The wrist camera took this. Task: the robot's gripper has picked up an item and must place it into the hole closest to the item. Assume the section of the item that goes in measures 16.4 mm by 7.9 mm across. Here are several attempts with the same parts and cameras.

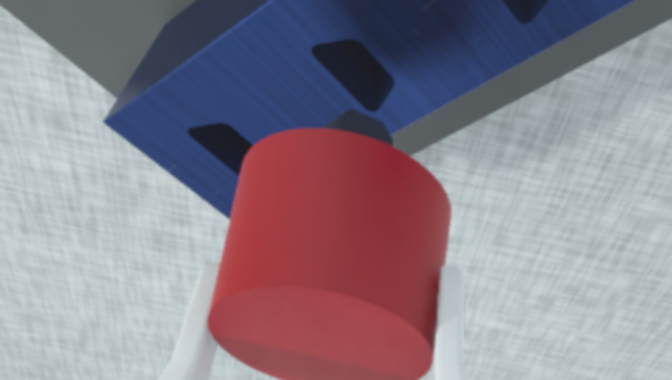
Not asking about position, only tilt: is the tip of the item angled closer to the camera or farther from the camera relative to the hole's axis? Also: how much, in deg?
closer, 1°
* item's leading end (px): [362, 124]
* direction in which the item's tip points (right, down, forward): [0.01, -0.76, 0.65]

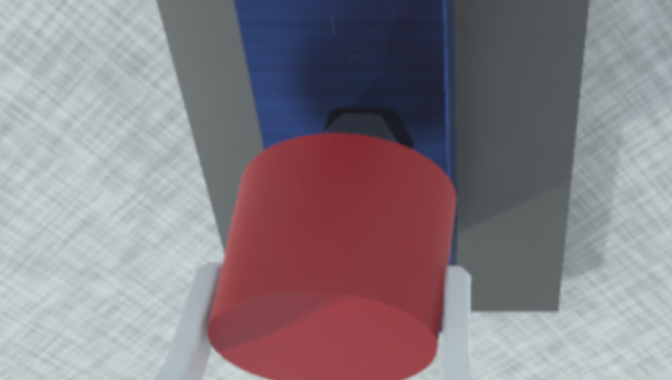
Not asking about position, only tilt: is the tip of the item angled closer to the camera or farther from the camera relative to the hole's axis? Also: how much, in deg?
closer, 11°
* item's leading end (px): [362, 124]
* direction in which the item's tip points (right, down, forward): [0.01, -0.76, 0.65]
